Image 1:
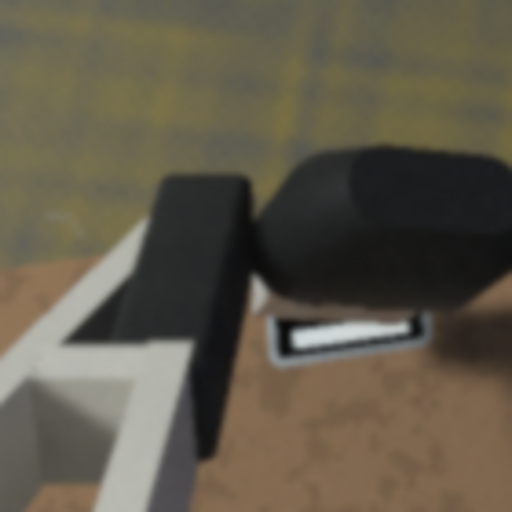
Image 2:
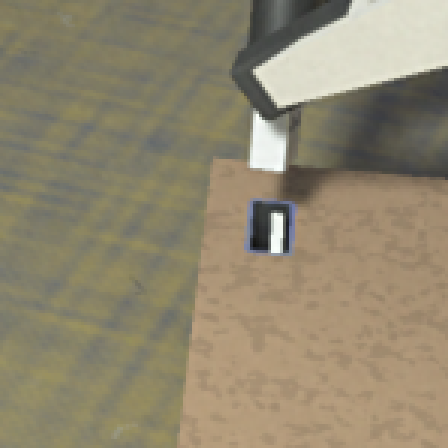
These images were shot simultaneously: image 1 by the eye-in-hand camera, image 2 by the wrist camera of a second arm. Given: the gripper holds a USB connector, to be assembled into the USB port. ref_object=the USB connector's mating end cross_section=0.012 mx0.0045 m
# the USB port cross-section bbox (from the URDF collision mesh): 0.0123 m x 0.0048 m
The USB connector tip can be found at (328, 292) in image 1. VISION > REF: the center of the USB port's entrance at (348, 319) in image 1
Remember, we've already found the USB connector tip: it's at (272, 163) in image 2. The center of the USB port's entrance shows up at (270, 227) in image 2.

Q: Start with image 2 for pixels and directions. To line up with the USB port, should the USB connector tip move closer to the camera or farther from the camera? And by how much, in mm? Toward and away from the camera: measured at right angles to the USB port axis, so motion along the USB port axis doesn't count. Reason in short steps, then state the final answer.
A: Bottom at (272, 163), USB port at (270, 227)
Gap along the axis ≈ 9.6 mm
Pushed straight in, it lands at (267, 230)
Its miss has a component of 3.2 px closer to the camera
Scale that way ≈ 3.98 px/mm
Offset = 3.2 / 3.98 = 0.8 mm
Answer: 0.8 mm farther

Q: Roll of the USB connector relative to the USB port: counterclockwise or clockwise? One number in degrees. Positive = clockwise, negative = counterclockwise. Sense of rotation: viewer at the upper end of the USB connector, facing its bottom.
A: +8

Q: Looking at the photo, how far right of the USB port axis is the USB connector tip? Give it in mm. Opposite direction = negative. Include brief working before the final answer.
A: Bottom at (272, 163), USB port at (270, 227)
Gap along the axis ≈ 9.6 mm
Pushed straight in, it lands at (267, 230)
Its miss has a component of 2.6 px left
Scale that way ≈ 7.89 px/mm
Offset = 2.6 / 7.89 = 0.3 mm
Answer: -0.3

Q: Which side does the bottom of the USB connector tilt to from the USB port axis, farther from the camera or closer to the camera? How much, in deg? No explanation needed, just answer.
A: 19 degrees closer

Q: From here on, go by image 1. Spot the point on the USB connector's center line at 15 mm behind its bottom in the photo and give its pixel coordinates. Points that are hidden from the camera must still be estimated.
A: (379, 244)

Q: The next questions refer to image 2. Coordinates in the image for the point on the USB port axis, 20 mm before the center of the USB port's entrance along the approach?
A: (281, 88)

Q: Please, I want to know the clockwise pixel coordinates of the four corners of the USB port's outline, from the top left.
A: (253, 201), (290, 204), (287, 253), (249, 250)

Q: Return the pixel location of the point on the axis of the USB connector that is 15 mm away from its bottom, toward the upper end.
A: (284, 46)

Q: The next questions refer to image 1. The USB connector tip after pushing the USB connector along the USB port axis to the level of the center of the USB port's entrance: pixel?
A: (338, 316)
